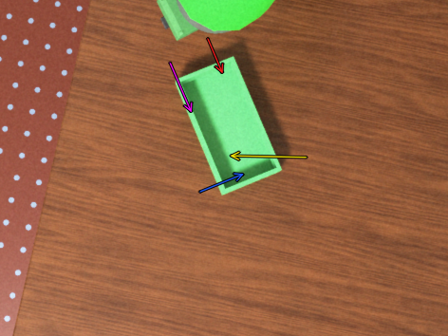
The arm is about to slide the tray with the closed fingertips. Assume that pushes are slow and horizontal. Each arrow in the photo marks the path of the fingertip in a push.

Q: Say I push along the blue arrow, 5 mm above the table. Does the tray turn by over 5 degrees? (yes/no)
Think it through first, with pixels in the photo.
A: The push goes from (200, 191) to (242, 174).
In the photo, it goes mostly right.
The center of mass is at (227, 126).
The push's line passes below the center of mass.
Pushing right, below the center of mass, turns it counterclockwise.
Answer: yes
